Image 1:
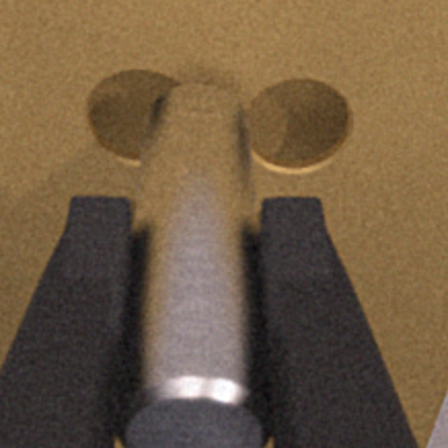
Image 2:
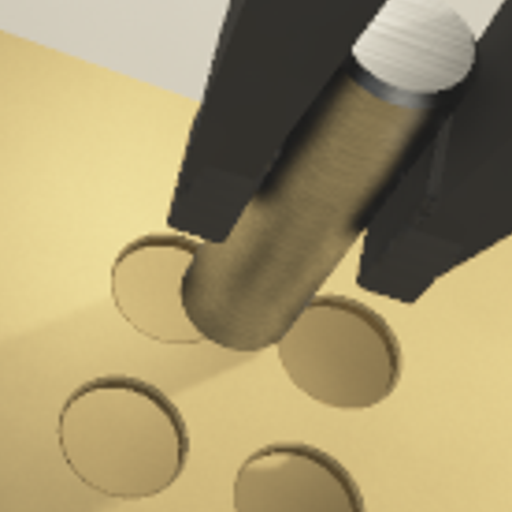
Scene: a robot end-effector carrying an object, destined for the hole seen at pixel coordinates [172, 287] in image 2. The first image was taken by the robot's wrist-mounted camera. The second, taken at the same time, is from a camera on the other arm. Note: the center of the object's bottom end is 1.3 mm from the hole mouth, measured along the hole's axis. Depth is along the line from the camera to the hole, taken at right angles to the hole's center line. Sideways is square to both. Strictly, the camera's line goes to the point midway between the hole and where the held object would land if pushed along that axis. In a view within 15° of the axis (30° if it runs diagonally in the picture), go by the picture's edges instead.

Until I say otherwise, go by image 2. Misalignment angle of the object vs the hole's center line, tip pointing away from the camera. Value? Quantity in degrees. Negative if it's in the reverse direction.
0
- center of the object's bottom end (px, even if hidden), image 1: [196, 125]
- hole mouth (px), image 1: [140, 119]
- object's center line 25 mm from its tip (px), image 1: [195, 235]
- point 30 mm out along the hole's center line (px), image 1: [125, 253]
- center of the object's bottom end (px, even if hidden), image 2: [235, 302]
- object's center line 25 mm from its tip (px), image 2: [300, 203]
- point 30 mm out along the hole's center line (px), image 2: [243, 163]
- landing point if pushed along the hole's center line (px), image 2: [231, 307]
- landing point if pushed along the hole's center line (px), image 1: [196, 120]
